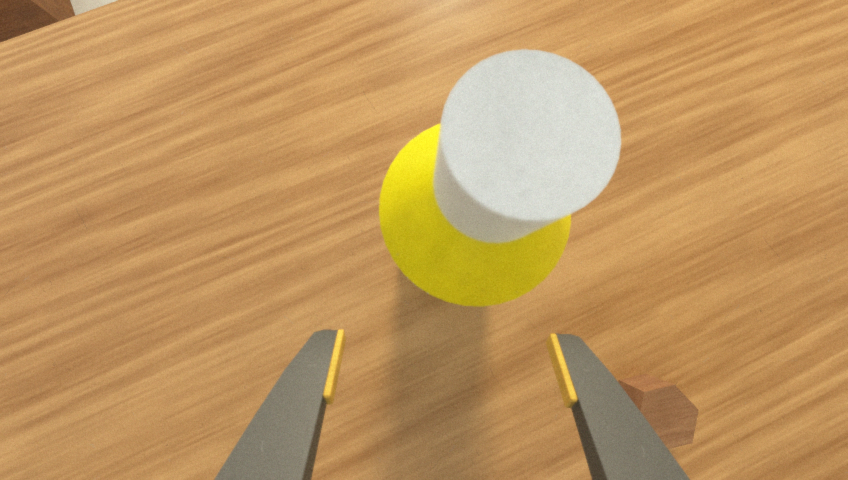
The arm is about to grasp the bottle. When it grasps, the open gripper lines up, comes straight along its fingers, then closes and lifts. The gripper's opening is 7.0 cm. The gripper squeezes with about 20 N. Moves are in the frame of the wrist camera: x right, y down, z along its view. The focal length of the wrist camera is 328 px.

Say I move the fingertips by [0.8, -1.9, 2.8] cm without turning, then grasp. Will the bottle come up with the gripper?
No

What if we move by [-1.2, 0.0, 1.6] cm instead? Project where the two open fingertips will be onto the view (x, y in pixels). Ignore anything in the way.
[324, 322] and [502, 325]

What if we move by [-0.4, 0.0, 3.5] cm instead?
[355, 312] and [510, 314]

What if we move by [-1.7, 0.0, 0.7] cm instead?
[304, 328] and [494, 331]

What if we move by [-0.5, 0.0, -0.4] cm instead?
[326, 336] and [535, 340]
